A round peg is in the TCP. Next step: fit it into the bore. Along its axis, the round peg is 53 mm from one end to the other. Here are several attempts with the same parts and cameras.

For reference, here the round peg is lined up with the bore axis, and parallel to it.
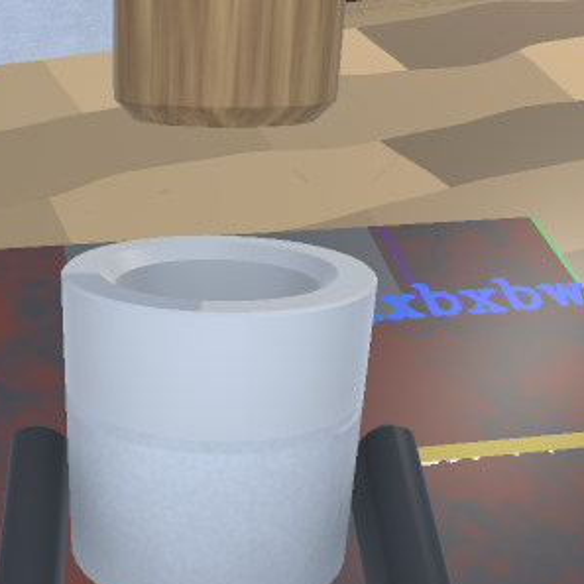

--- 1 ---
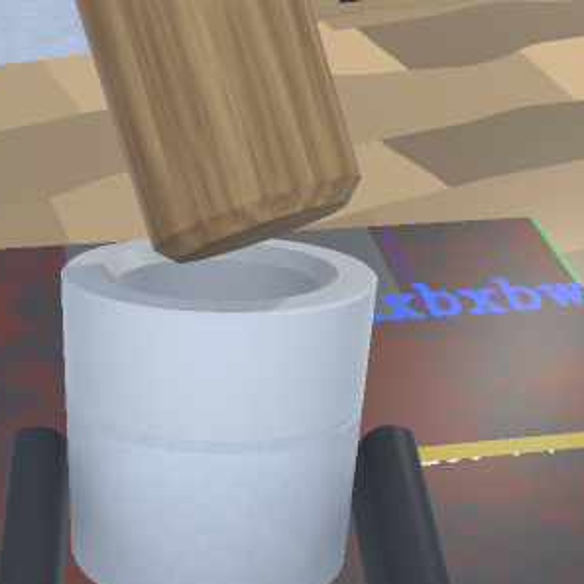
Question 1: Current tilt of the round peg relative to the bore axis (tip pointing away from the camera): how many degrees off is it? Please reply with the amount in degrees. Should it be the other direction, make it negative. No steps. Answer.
-18
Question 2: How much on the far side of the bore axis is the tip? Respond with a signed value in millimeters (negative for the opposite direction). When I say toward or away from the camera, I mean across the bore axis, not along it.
-2
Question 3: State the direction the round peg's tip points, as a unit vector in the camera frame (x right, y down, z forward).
[0.31, 0.95, 0.10]
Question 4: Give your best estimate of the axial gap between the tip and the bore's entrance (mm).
4 mm

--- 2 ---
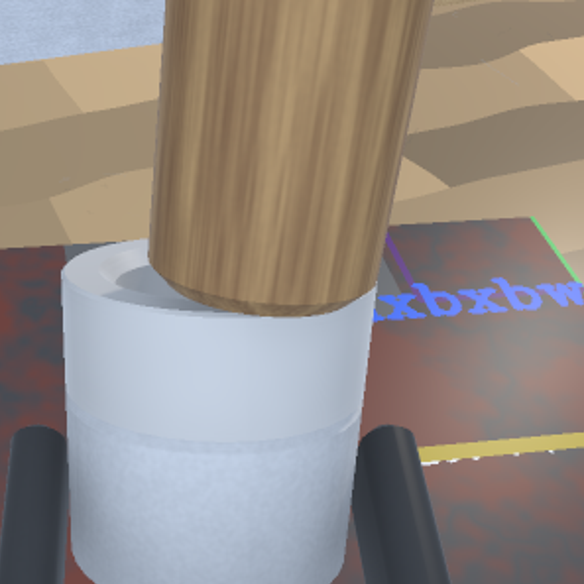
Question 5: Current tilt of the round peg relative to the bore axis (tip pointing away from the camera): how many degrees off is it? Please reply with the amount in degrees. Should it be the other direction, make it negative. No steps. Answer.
4
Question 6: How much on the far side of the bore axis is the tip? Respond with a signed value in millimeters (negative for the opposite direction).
-10
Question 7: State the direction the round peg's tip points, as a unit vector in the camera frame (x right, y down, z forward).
[-0.06, 0.86, 0.50]
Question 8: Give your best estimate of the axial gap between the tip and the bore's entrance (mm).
1 mm

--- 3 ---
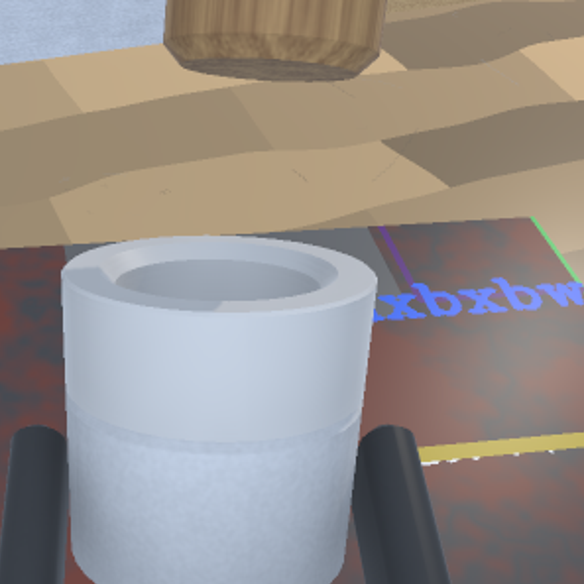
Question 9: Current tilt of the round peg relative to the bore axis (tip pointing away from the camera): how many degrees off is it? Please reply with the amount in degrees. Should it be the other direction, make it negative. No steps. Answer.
-9
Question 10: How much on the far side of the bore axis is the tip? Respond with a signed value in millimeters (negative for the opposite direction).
6
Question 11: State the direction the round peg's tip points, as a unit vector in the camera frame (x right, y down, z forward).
[-0.07, 0.95, 0.30]
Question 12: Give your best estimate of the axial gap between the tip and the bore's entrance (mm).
20 mm

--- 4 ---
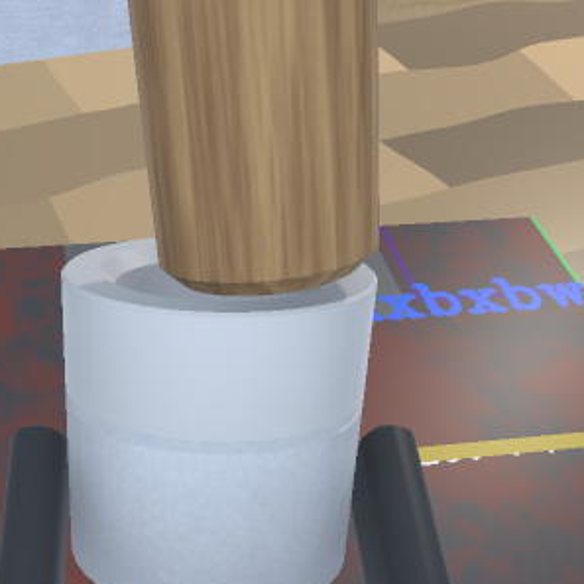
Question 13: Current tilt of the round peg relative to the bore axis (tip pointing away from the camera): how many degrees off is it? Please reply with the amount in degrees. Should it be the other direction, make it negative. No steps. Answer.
2
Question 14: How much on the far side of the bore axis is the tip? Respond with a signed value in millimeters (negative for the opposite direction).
-5
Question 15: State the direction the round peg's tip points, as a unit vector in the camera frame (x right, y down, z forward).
[0.13, 0.88, 0.45]
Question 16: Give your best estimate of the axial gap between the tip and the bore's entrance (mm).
1 mm

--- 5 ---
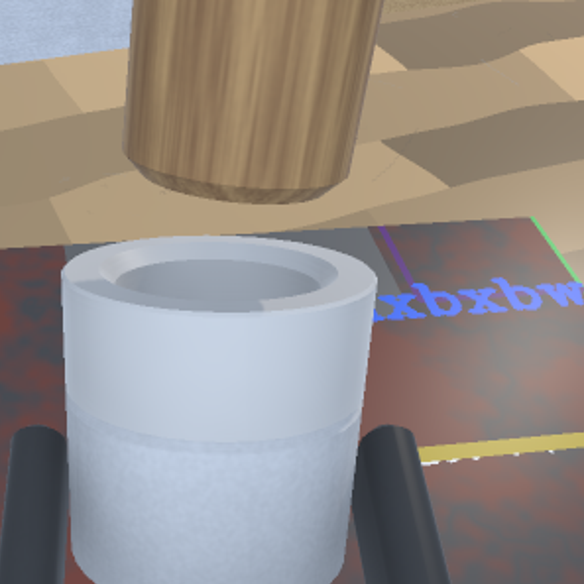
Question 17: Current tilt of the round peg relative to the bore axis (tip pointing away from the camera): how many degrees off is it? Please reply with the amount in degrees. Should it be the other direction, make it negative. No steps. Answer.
5
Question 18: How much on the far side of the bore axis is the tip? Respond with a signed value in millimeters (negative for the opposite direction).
-5
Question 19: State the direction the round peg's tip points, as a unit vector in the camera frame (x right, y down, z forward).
[-0.08, 0.85, 0.52]
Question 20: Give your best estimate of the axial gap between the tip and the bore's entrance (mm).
11 mm

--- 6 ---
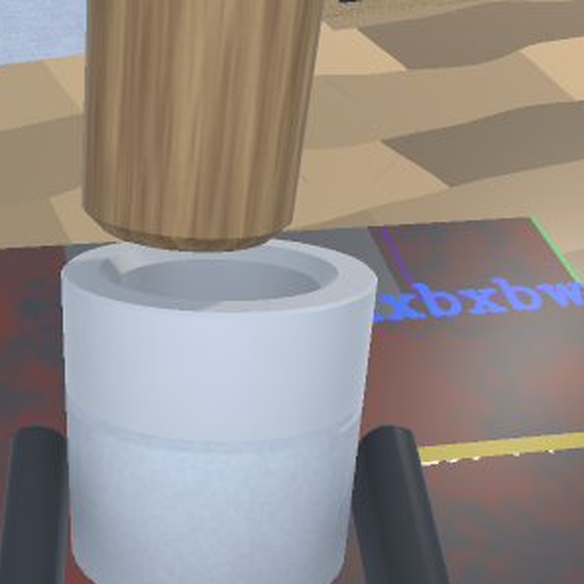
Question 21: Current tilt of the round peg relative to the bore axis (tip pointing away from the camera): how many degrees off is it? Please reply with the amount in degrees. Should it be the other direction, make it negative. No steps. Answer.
3
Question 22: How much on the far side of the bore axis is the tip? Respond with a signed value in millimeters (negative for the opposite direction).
-1
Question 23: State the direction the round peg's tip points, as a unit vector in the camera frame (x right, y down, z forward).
[-0.06, 0.86, 0.50]
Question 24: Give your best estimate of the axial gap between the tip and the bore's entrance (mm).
5 mm

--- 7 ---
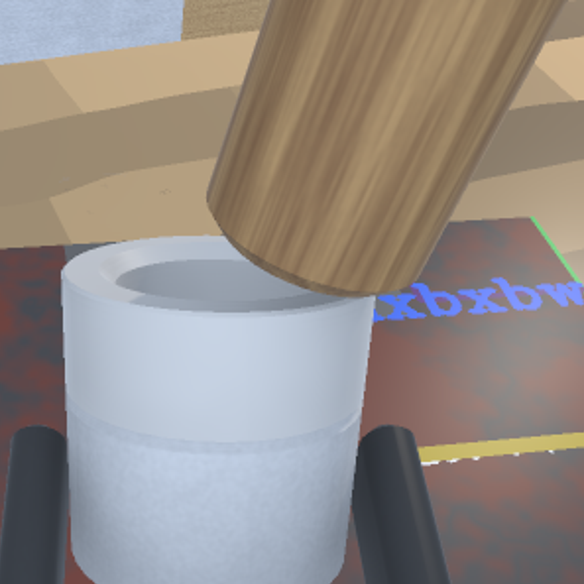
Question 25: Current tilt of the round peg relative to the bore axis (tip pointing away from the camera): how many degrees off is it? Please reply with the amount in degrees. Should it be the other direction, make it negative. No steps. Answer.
14
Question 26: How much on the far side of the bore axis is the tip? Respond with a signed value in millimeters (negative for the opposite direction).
-7
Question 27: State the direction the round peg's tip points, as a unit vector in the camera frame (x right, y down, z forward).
[-0.25, 0.71, 0.65]
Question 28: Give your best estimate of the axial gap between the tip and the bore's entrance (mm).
5 mm
